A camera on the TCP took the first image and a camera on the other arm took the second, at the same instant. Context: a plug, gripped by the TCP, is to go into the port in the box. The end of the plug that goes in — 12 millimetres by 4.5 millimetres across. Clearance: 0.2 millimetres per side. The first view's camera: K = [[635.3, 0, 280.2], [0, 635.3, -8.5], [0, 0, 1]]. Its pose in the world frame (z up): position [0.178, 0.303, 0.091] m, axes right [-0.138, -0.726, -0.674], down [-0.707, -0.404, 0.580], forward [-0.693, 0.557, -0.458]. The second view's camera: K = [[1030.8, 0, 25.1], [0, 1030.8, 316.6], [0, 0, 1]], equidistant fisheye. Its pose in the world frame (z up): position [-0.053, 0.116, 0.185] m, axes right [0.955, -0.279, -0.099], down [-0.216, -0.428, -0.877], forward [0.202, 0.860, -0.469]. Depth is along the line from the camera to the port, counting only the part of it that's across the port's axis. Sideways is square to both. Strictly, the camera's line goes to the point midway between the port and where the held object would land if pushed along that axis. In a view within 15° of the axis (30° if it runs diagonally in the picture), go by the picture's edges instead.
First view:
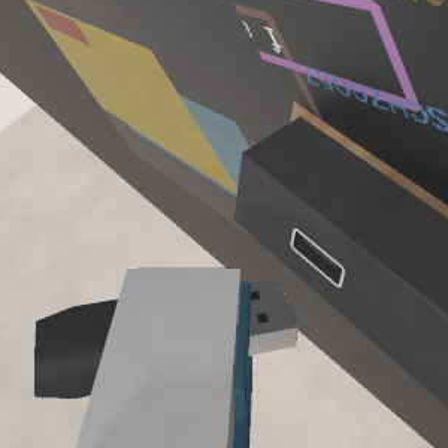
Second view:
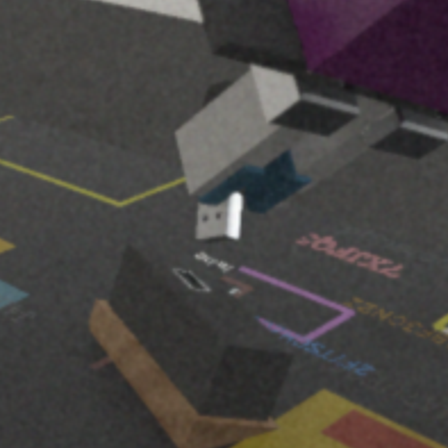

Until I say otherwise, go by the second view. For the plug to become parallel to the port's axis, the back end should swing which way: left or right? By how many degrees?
right, 14 degrees
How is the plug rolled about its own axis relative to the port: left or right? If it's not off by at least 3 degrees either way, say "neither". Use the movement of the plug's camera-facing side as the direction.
right
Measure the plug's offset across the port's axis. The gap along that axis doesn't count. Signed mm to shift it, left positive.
2.9 mm
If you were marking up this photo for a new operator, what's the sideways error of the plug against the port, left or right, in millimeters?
Right, 2.9 mm
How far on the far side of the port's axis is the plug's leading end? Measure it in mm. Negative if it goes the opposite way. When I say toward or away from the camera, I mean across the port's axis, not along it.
-3.2
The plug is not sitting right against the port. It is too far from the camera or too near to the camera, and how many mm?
Too near to the camera, by 3.2 mm.
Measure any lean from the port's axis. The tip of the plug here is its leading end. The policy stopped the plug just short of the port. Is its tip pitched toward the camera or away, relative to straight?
Its tip is pitched toward the camera.
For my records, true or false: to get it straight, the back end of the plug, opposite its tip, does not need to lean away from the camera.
True
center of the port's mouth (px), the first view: (316, 257)
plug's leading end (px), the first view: (287, 311)
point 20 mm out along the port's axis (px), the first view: (247, 318)
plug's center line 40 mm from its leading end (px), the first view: (57, 353)
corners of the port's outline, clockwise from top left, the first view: (295, 230), (342, 268), (338, 285), (292, 246)
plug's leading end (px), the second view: (216, 239)
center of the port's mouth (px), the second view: (191, 280)
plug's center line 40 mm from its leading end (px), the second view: (226, 98)
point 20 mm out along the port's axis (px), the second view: (214, 212)
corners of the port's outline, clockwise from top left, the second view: (174, 269), (189, 272), (208, 290), (192, 288)
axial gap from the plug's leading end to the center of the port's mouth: 13.9 mm
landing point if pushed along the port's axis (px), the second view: (200, 286)
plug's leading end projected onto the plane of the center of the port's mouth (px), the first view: (333, 268)
